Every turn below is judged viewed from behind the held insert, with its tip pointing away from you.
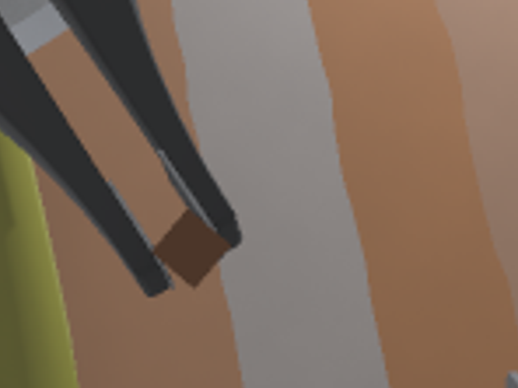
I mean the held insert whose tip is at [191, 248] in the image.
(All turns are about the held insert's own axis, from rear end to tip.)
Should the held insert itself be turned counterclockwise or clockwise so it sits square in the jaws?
Counterclockwise
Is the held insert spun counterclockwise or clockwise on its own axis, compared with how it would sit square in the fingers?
Clockwise
